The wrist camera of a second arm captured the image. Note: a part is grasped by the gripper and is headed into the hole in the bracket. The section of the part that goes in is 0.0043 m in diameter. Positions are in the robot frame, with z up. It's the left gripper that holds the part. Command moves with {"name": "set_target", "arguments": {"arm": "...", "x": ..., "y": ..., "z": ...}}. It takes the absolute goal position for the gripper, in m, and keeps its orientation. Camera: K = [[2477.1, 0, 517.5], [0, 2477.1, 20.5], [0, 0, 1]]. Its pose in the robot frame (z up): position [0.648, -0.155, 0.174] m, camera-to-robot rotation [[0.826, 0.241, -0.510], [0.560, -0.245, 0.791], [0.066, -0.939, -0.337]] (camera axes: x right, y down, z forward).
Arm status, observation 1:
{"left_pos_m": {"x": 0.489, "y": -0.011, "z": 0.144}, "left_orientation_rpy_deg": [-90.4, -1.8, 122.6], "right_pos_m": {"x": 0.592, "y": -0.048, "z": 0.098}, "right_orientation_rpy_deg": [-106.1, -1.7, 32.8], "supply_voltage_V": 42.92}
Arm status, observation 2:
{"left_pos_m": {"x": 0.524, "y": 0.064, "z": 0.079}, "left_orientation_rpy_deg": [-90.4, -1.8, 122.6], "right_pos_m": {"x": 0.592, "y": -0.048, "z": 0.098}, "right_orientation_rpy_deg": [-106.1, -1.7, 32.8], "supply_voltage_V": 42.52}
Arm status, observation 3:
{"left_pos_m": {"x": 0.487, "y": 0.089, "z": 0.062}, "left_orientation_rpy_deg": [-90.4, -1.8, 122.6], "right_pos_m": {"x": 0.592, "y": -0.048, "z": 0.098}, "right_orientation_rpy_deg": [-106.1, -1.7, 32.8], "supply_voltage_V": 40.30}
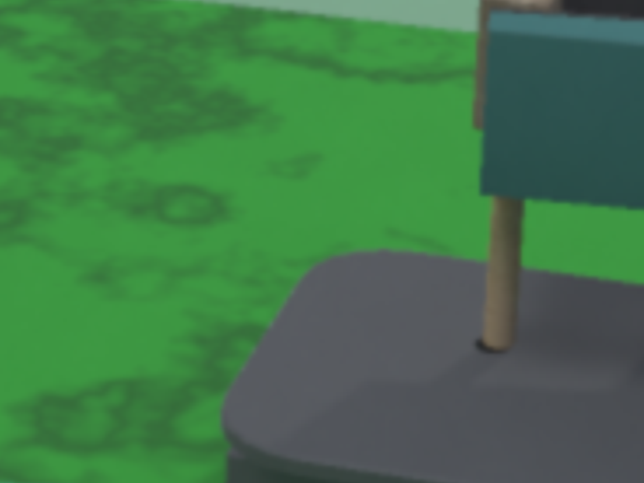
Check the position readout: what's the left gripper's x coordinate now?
0.487
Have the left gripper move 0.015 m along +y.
{"name": "set_target", "arguments": {"arm": "left", "x": 0.487, "y": 0.104, "z": 0.062}}
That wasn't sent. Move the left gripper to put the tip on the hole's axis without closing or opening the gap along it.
{"name": "set_target", "arguments": {"arm": "left", "x": 0.486, "y": 0.088, "z": 0.062}}
